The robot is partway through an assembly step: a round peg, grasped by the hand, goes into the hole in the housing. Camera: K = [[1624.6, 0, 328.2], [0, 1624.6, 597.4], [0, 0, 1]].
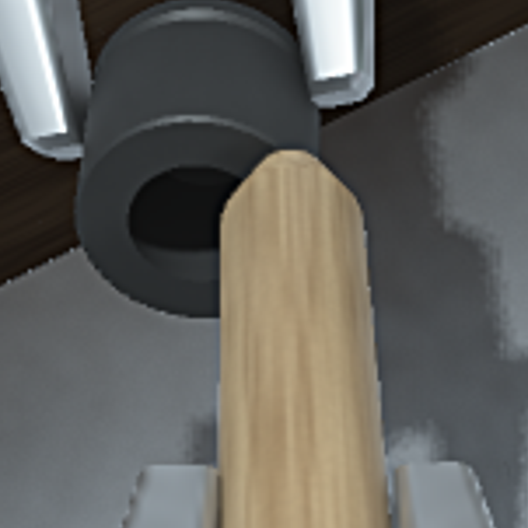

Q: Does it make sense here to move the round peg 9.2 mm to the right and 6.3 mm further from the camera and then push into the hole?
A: Not yet. That move goes the wrong way. Swing the round peg's tail end 2 degrees further from the camera, pivoting on its tip. Move the round peg 9.2 mm to the left and 6.3 mm further from the camera. Then slide it straight in.
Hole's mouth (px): [198, 225]
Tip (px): [290, 181]
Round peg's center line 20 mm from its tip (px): [295, 304]
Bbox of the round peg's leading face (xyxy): [254, 149, 326, 211]
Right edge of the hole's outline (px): [268, 228]
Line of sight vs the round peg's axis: 33 degrees
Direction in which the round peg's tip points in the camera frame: [-0.04, -0.74, 0.67]
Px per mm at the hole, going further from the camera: 8.0

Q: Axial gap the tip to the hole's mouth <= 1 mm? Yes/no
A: Yes
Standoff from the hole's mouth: 0.7 mm
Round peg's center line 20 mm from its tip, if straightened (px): [290, 311]
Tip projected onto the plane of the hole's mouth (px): [290, 177]
